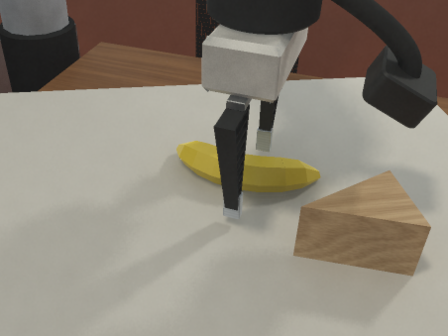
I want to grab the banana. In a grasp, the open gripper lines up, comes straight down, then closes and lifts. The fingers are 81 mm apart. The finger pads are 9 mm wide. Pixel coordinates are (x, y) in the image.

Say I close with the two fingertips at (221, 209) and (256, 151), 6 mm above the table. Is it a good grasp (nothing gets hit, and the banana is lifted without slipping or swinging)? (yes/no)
yes
